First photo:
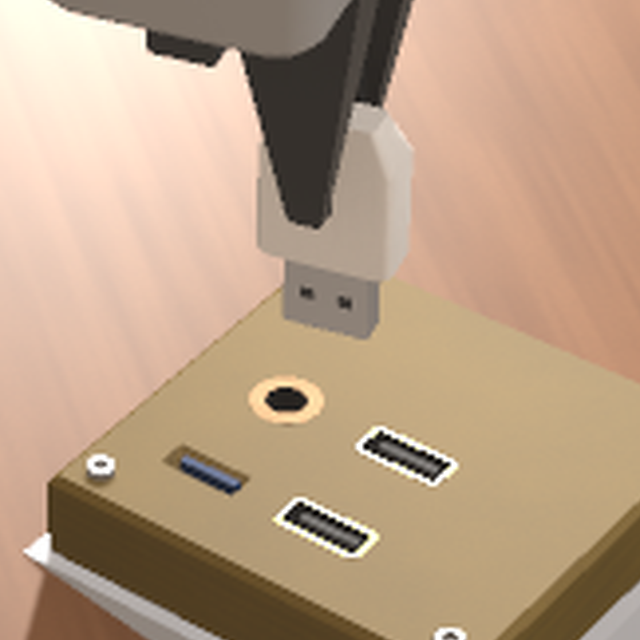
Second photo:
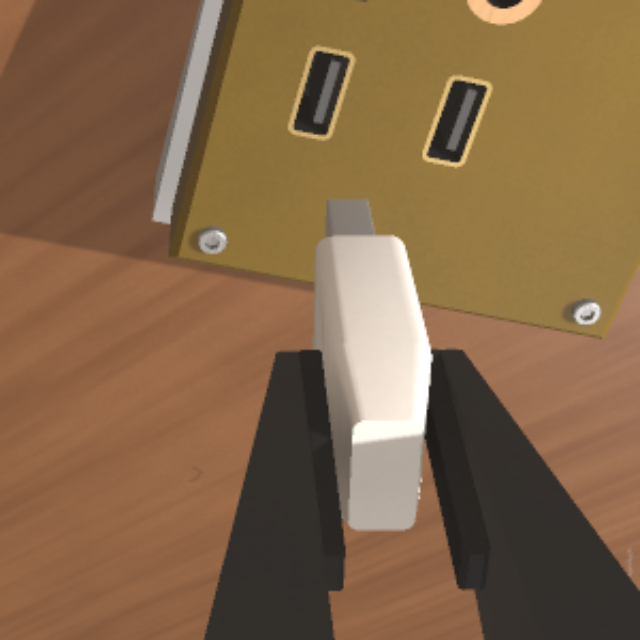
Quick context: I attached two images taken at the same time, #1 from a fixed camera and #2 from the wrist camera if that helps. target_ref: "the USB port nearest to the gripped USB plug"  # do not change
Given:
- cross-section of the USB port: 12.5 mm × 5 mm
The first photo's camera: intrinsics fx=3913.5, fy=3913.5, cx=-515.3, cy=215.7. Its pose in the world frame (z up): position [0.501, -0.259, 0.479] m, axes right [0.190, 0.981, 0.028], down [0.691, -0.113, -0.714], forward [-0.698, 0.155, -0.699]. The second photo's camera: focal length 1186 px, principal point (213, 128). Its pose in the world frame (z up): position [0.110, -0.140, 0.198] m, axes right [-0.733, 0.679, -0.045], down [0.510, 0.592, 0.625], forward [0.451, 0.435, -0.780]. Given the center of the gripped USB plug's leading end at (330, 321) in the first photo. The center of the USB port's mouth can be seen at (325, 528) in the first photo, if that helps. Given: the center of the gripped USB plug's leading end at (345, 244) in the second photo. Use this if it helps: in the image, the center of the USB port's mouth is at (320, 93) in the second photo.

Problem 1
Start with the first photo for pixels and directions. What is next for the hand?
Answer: Roll the gripped USB plug 13.7 degrees clockwise, as seen from its rear end. Then push it straight in.
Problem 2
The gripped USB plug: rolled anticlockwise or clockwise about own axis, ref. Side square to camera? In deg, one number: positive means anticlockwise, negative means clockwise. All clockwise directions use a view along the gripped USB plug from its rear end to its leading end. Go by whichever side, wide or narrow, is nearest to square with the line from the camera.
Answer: -20.3
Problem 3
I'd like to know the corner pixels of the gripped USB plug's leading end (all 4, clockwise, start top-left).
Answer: (294, 301), (379, 322), (367, 342), (282, 320)
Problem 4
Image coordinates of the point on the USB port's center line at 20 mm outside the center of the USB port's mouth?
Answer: (328, 419)
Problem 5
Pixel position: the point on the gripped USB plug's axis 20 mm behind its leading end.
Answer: (333, 203)
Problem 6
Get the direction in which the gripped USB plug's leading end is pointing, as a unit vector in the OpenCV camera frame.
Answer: [0.11, 0.80, 0.59]
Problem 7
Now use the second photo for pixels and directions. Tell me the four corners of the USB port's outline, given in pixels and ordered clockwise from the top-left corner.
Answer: (315, 49), (350, 57), (326, 136), (291, 129)
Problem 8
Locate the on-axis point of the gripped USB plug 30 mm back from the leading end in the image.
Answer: (377, 436)
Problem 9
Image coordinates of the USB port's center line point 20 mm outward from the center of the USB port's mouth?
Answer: (333, 166)
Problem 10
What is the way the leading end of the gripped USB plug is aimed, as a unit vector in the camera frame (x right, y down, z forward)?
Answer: [0.00, -0.47, 0.88]
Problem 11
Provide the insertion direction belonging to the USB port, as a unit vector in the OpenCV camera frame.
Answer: [0.00, -0.47, 0.88]
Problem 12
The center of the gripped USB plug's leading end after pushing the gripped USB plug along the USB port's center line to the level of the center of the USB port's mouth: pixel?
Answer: (319, 93)
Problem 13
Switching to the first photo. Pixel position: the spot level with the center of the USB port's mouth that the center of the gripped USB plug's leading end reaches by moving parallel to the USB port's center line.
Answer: (324, 528)
